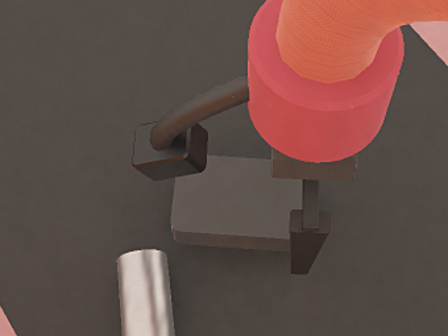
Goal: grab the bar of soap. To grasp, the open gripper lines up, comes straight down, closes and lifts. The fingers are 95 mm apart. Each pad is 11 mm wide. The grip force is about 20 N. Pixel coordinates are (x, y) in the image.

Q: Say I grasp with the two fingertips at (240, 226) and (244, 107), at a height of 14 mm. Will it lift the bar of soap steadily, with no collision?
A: No.
